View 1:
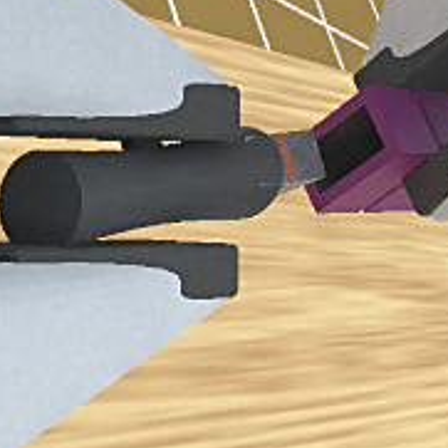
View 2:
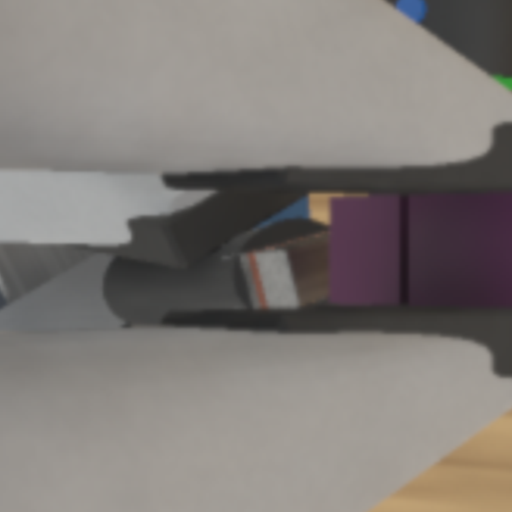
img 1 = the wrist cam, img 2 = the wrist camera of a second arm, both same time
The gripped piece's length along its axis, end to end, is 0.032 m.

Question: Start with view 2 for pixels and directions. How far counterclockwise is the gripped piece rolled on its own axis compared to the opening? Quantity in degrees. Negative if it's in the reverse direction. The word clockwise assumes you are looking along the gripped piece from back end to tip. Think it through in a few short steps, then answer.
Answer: Across its tip, its midline runs from (331, 238) to (344, 292)
Matched to the opening, that would run from (336, 237) to (338, 293)
So it's rolled about 14° clockwise
Answer: -14

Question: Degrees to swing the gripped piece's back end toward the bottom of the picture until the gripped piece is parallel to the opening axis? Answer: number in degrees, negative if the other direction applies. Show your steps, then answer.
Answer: Tip at (337, 265)
30 mm back along its center line: (171, 279)
If it were straight, that would be at (133, 263)
The difference has a component of 16.1 px toward the bottom of the picture
At about 9.97 px/mm, that's 16.1 / 9.97 = 1.6 mm
Its back end leans asin(1.6 / 30) = 3° that way, so its tip points toward the top of the picture
Answer: -3

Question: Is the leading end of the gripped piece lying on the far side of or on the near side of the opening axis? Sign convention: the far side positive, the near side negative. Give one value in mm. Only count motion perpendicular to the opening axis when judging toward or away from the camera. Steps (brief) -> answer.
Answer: View 2: tip at (337, 265), opening at (391, 250)
View 1: tip at (289, 166), opening at (342, 149)
Let g be the gap along the axis, d the offset away from view 2's camera, and s the offset downward in view 2
s ≈ 1.3 mm
In view 2 it looks 4.7 mm out along the axis: 0.68 g - 0.74 d = 4.7
In view 1 it looks 5.6 mm out along the axis: 0.59 g + 0.67 d - 0.44 s = 5.6
Solving: g = 8.6 mm, d = 1.6 mm
Answer: 1.6

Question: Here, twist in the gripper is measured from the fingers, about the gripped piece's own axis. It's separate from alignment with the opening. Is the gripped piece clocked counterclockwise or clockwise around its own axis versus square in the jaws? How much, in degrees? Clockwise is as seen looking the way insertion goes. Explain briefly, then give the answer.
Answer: Across its tip, its midline runs from (331, 238) to (344, 292)
Square in the fingers, that would run from (324, 241) to (350, 289)
So it's rolled about 17° counterclockwise
Answer: Counterclockwise, 17°

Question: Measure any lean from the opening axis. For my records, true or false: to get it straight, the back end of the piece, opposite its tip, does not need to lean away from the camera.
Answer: True

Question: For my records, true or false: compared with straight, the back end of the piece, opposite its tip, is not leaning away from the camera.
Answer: False
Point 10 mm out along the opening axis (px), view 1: (286, 147)
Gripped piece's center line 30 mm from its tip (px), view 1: (59, 200)
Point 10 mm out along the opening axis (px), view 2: (313, 250)
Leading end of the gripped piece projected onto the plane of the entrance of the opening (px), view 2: (405, 265)
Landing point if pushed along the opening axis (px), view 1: (337, 167)

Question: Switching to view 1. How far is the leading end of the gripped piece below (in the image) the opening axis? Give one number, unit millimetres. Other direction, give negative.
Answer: 2.0
